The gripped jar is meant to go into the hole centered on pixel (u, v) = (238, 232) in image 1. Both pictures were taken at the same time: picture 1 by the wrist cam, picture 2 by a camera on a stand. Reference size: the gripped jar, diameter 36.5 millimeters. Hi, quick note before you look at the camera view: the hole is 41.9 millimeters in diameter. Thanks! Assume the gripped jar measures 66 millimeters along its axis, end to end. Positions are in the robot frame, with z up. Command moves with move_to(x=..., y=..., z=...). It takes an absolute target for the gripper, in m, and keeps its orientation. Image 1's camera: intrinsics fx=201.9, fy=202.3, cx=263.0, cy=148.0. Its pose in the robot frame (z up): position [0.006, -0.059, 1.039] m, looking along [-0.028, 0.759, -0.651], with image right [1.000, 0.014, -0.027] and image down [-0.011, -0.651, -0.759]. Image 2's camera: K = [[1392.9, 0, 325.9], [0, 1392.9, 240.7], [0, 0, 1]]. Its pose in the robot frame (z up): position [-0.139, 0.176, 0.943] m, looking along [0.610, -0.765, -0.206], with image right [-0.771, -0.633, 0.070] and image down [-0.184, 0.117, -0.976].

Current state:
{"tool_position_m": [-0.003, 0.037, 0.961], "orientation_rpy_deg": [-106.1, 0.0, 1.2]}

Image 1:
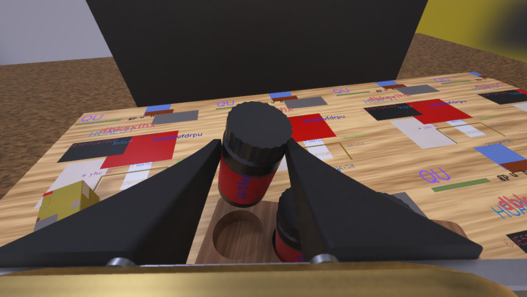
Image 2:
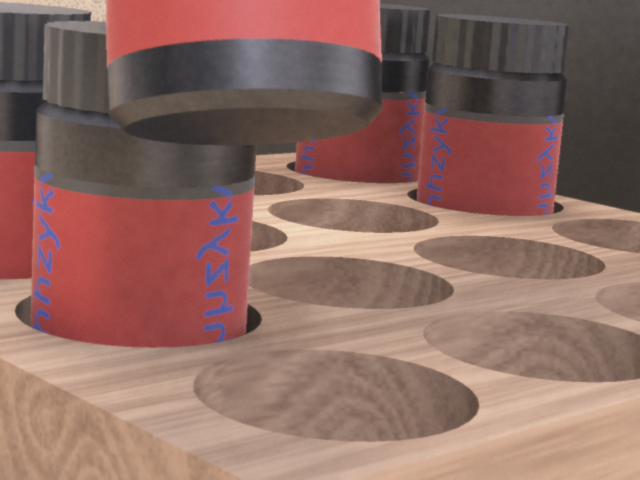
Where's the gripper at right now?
[-0.003, 0.037, 0.961]
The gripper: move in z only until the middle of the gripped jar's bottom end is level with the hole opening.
move_to(x=-0.003, y=0.037, z=0.922)
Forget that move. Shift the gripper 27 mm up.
move_to(x=-0.003, y=0.037, z=0.988)
